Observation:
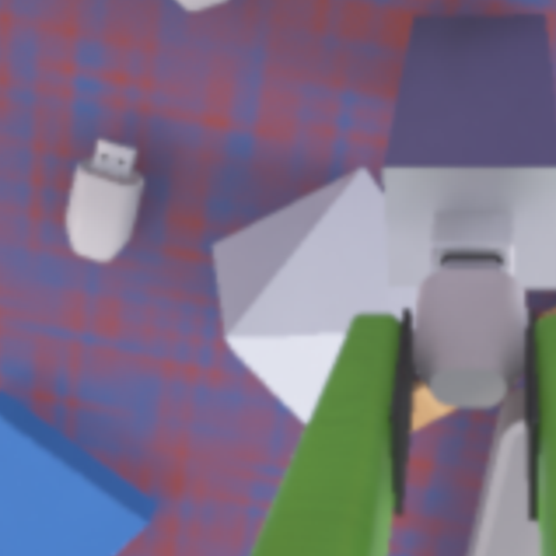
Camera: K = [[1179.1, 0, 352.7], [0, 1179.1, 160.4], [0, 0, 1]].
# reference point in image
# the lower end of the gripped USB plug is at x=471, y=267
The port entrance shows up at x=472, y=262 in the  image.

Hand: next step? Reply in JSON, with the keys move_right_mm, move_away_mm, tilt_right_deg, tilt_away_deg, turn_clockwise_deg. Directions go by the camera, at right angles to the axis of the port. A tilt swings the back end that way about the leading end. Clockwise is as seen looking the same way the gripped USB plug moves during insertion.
{"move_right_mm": 0.0, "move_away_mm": 0.0, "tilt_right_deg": 0, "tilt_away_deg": 0, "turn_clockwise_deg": 0}

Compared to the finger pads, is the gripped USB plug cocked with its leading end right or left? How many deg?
0°

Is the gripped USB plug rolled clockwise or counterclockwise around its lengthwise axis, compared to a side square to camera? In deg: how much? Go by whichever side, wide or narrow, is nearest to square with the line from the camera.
Counterclockwise, 2°
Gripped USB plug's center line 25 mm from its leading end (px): x=468, y=376
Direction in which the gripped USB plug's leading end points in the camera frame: [0.11, -0.43, 0.90]
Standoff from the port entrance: 1.4 mm
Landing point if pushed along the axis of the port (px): x=472, y=262
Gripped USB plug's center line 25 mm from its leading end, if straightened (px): x=467, y=376
